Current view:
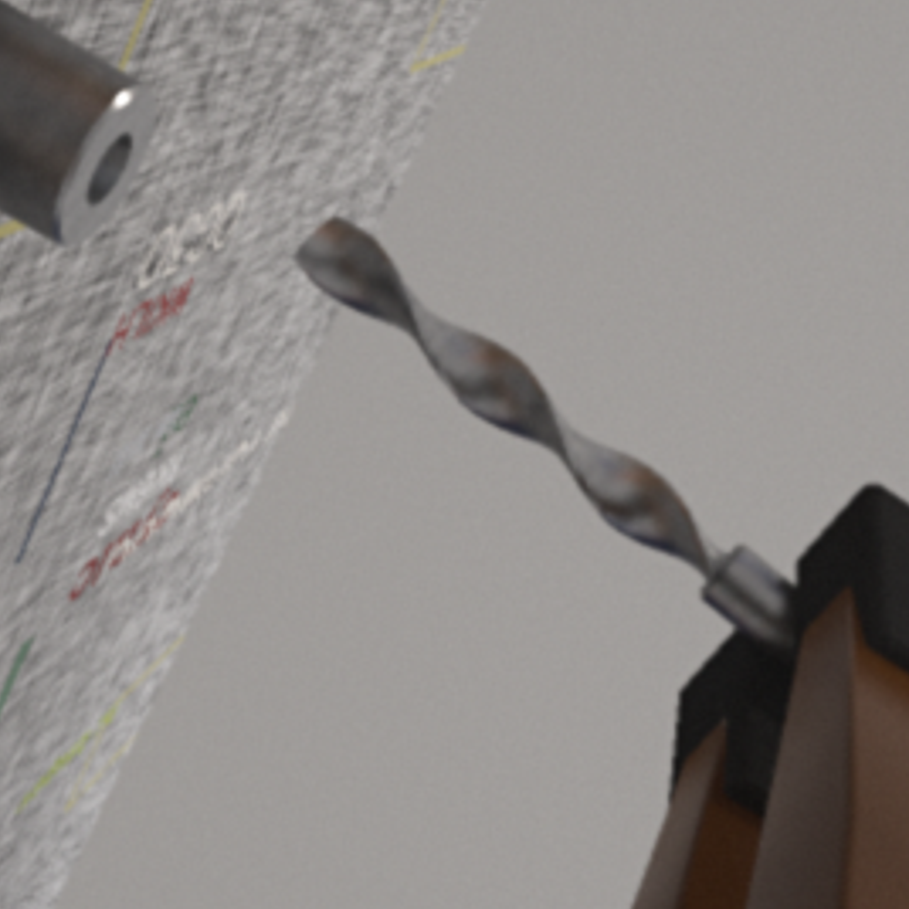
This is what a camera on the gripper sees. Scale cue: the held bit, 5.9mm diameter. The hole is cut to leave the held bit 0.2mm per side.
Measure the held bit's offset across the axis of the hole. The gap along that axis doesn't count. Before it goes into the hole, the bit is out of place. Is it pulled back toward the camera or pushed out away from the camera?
Pushed out

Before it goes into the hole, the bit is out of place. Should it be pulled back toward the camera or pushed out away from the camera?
Pulled back

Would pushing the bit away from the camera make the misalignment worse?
Yes

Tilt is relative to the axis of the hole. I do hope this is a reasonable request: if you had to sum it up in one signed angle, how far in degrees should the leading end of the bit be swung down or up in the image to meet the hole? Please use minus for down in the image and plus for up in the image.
-9°

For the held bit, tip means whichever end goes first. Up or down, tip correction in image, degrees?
Down 9°

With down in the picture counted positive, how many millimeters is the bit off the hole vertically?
-4 mm

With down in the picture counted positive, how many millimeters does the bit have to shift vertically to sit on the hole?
4 mm
